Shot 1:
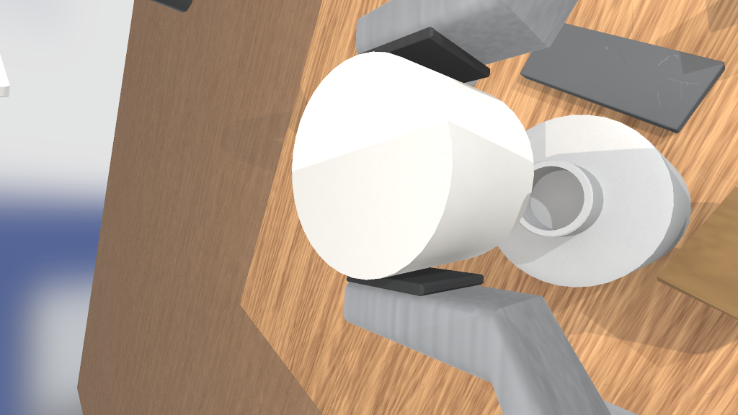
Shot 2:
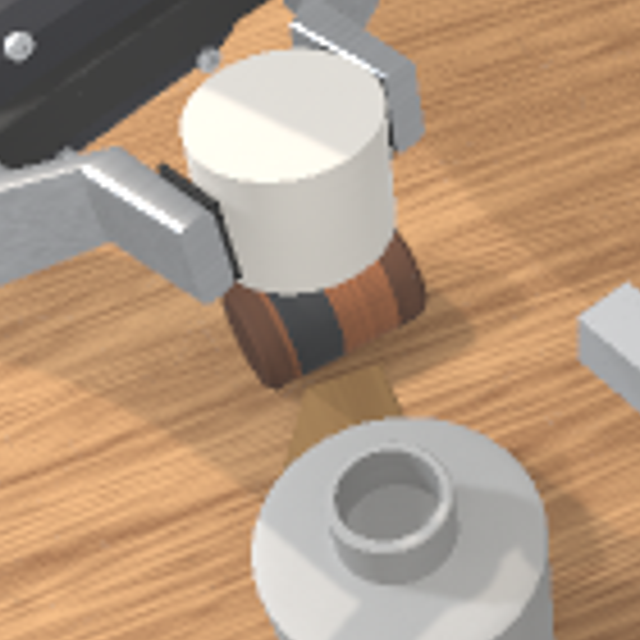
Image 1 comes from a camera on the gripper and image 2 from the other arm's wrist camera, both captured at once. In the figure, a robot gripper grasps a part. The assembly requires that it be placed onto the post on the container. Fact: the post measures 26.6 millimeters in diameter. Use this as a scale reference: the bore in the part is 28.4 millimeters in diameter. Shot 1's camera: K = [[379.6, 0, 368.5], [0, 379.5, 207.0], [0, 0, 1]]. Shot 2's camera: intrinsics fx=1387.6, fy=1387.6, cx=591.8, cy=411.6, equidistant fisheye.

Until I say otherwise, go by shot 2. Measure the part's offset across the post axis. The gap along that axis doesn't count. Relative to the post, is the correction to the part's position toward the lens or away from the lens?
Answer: Toward the lens
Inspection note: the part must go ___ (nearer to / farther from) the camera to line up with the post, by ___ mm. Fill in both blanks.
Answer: Nearer to, 6 mm
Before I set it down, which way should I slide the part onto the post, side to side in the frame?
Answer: Right
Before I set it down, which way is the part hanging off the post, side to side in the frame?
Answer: Left
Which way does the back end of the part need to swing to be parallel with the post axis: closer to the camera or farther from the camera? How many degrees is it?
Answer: closer, 1.1°
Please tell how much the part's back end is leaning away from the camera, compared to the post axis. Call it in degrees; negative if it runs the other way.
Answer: 1.1
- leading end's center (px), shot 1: [448, 175]
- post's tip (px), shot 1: [548, 198]
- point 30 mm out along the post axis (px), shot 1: [511, 192]
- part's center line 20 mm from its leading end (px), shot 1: [374, 169]
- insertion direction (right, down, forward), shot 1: [0.69, 0.03, 0.72]
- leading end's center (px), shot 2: [300, 224]
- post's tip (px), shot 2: [387, 494]
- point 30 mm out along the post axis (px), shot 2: [367, 406]
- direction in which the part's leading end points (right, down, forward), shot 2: [-0.04, 0.61, 0.79]
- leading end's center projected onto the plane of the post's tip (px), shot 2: [362, 477]
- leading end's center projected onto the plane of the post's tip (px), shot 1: [571, 196]
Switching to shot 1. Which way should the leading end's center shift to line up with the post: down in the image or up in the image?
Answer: down
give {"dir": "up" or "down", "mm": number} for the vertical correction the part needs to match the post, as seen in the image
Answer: {"dir": "down", "mm": 2}
